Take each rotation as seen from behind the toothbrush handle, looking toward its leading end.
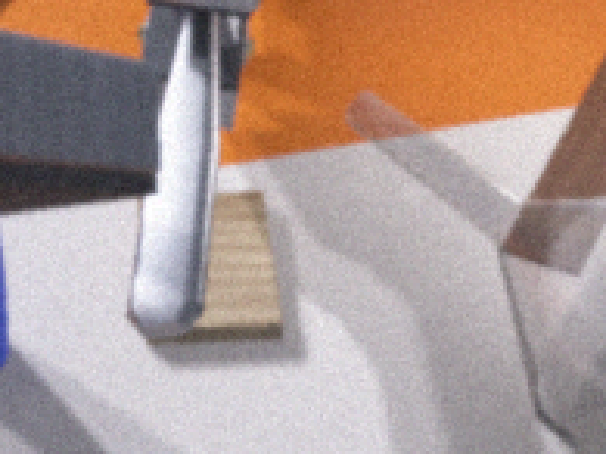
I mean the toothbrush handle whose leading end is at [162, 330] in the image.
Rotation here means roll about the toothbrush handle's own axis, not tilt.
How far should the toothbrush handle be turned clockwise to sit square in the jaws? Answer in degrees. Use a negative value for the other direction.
-22
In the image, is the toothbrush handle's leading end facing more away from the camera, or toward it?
toward
